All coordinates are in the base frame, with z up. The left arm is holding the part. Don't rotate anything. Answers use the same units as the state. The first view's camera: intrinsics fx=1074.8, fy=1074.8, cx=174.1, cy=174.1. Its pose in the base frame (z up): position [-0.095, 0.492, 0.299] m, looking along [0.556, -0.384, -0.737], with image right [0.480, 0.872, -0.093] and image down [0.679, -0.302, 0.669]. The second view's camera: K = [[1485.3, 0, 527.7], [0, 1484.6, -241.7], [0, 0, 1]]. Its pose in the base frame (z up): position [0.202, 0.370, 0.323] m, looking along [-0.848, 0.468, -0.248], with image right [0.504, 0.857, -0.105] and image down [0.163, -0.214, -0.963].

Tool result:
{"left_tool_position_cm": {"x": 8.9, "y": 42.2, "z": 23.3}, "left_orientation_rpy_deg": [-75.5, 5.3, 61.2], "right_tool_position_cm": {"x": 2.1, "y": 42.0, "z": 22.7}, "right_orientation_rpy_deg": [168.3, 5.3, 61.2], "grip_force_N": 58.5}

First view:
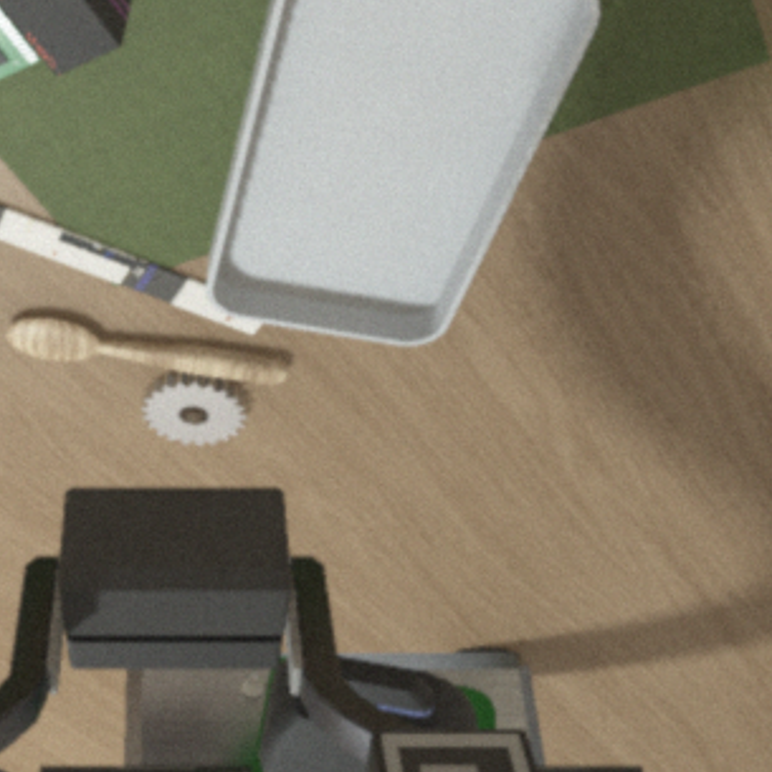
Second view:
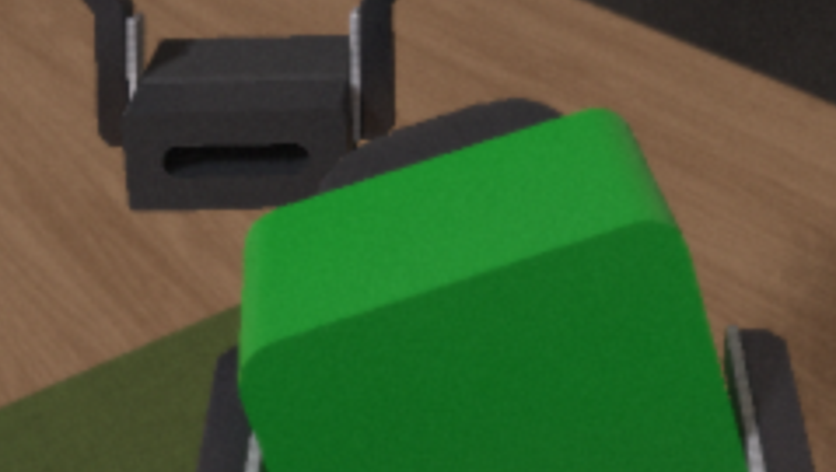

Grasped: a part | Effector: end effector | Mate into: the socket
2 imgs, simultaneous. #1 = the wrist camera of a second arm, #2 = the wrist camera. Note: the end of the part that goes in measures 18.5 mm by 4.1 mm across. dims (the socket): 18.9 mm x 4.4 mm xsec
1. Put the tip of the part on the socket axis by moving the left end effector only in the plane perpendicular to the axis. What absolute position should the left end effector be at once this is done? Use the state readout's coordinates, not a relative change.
{"x": 7.6, "y": 39.9, "z": 23.0}

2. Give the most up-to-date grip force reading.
58.5 N
